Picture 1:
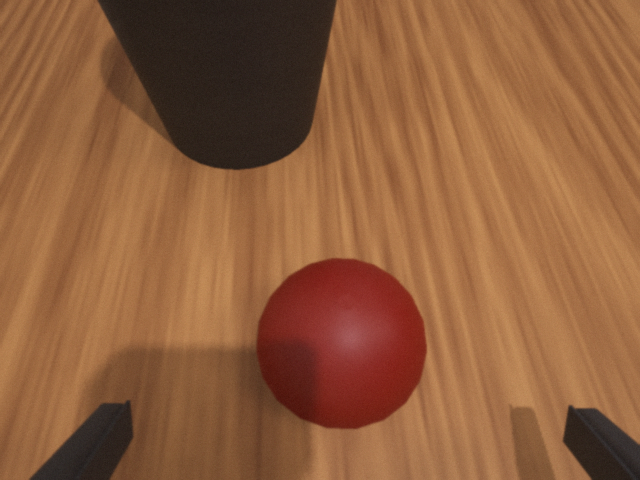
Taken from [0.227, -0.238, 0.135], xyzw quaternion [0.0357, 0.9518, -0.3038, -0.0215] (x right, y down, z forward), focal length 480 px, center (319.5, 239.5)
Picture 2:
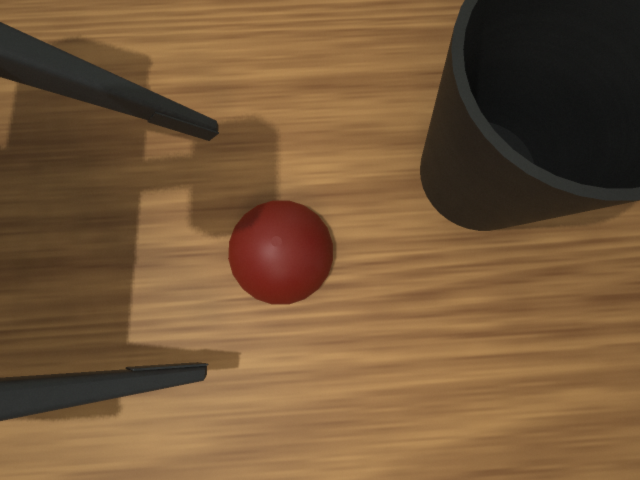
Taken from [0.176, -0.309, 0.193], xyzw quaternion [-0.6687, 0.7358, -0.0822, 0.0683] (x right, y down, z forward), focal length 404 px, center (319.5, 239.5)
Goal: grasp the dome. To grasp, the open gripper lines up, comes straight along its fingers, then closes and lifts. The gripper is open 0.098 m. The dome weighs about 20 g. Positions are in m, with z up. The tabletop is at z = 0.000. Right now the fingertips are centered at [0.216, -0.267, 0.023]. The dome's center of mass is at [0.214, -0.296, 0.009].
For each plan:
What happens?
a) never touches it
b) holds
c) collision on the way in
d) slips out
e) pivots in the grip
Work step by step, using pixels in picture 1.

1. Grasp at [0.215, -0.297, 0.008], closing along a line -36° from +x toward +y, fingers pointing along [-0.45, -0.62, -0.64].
Open fingertips: [203, 254] and [502, 421]
Their height above the table: 0.008 m
Way in: clear.
The fingers overlap it by 0.020 m from their tips.
Width at the pads: 0.048 m
Once gripped, the pads press on it about 15° from head-on.
Weight: about 20 g
Center of mass: [342, 328]
The pads can hold that.
Answer: b
